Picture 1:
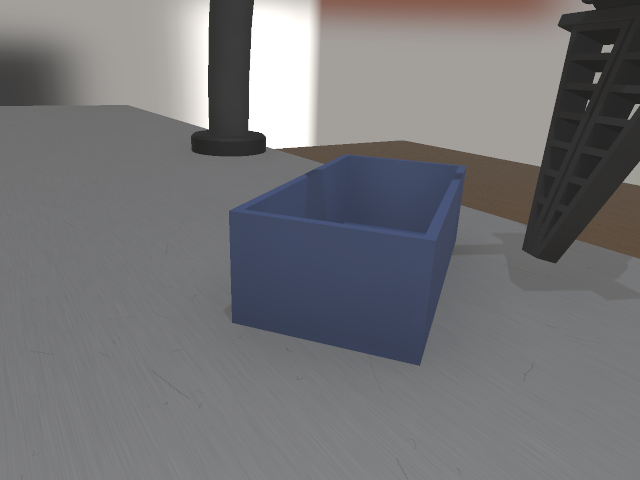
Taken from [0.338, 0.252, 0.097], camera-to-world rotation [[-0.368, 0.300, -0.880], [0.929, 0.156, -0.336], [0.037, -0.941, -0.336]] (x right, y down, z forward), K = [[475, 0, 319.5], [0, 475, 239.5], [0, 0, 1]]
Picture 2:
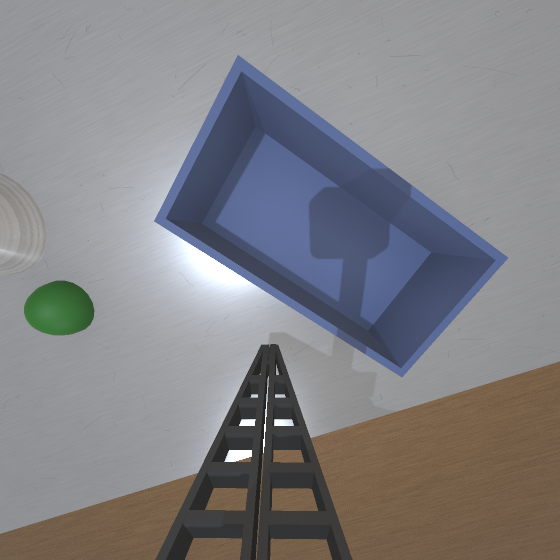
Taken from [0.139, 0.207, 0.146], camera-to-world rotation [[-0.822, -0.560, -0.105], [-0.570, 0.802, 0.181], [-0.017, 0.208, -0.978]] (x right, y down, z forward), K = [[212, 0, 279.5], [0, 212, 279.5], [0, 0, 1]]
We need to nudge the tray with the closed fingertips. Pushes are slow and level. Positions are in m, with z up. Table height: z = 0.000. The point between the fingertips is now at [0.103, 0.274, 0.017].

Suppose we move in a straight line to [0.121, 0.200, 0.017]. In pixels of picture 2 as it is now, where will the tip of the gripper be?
[315, 242]

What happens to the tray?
It slides along with almost no turn.

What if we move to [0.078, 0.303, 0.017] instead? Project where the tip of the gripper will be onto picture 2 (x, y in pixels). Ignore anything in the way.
[276, 399]
